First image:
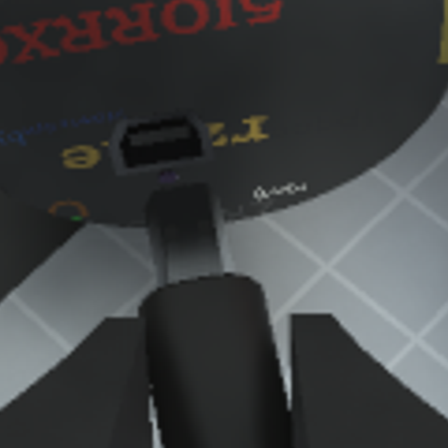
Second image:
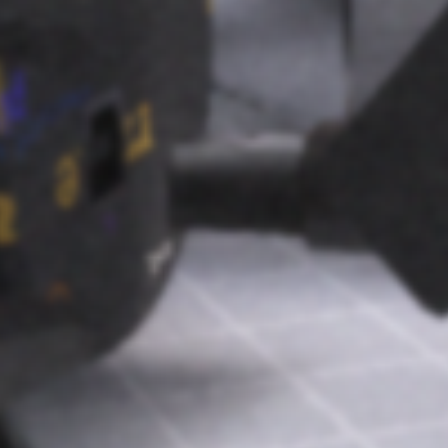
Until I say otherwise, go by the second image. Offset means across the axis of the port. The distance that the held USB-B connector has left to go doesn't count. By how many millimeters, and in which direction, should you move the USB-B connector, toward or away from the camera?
1.8 mm toward the camera

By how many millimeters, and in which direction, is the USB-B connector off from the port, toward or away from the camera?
1.8 mm away from the camera

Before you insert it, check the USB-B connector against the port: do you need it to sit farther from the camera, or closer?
Closer

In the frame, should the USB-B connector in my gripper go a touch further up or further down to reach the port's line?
up

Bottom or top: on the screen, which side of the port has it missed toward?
bottom
